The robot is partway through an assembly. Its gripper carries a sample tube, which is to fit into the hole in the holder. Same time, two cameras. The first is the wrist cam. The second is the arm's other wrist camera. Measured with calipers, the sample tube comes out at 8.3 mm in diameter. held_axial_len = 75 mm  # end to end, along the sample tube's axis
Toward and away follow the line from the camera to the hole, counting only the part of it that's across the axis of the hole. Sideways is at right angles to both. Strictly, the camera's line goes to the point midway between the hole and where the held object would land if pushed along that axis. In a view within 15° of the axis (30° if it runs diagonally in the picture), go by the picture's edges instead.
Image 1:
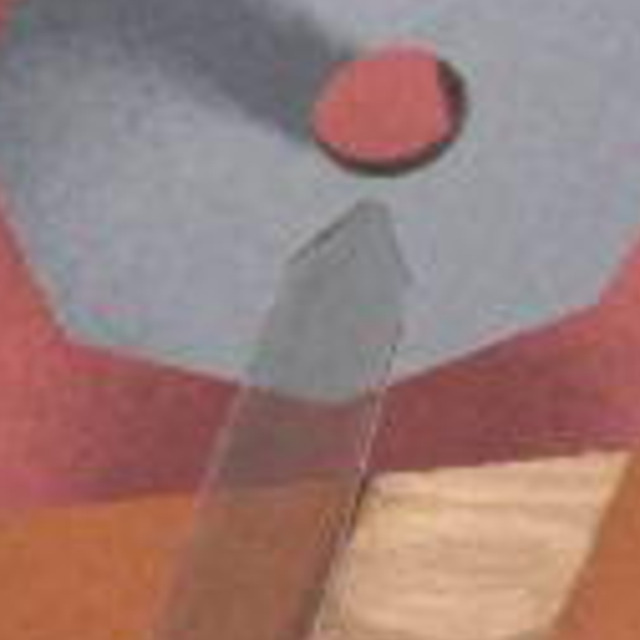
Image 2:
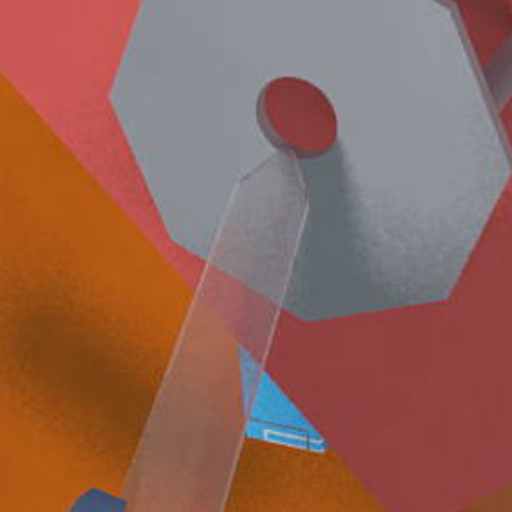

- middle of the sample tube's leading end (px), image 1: (372, 211)
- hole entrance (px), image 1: (391, 114)
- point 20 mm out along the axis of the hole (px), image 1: (430, 299)
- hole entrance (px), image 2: (296, 118)
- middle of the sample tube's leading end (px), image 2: (285, 154)
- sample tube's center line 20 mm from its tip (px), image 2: (241, 291)
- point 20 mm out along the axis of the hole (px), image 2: (203, 208)
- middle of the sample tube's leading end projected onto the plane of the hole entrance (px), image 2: (318, 121)
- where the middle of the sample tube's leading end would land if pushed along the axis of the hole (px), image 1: (359, 141)
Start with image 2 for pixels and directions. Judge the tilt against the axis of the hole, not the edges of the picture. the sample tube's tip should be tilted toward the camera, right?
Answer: yes
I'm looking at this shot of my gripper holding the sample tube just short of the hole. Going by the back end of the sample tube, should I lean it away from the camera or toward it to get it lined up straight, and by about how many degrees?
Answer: Away from the camera, 3°
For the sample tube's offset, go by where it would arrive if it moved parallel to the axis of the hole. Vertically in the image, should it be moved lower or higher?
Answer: Higher
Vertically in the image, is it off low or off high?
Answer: Low
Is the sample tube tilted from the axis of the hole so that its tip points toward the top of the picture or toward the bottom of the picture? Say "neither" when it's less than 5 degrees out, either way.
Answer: up
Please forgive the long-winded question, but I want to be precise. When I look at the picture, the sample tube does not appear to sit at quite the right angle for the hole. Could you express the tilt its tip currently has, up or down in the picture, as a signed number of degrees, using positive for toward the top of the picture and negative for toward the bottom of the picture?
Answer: +18°
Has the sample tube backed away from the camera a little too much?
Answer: No
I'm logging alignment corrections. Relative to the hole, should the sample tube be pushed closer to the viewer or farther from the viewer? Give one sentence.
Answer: It should be pushed farther from the viewer.
